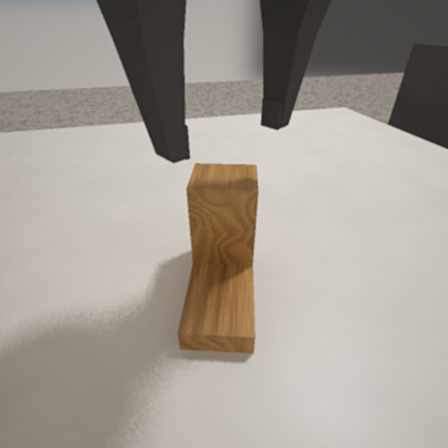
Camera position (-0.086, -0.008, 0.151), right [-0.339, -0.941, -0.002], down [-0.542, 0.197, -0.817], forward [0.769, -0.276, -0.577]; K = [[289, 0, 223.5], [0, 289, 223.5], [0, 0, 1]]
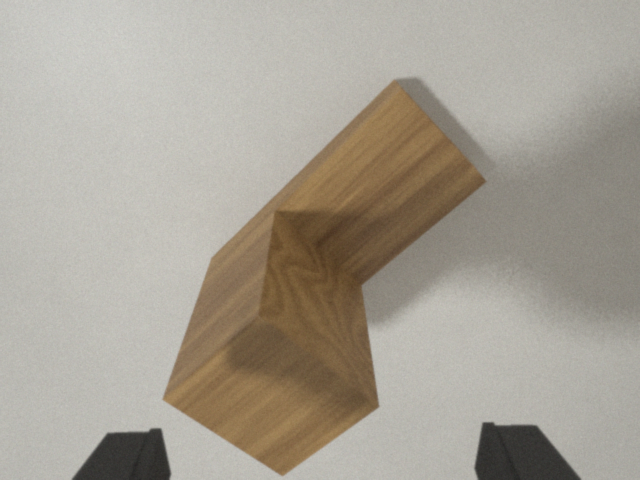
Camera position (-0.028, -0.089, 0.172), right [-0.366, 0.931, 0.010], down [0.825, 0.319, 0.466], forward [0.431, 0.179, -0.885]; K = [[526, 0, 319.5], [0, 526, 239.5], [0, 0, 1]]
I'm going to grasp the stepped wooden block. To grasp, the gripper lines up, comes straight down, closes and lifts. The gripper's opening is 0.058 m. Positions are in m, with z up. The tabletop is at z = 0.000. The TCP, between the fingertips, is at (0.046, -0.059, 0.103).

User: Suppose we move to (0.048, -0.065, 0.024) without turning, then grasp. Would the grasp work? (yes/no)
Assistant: no
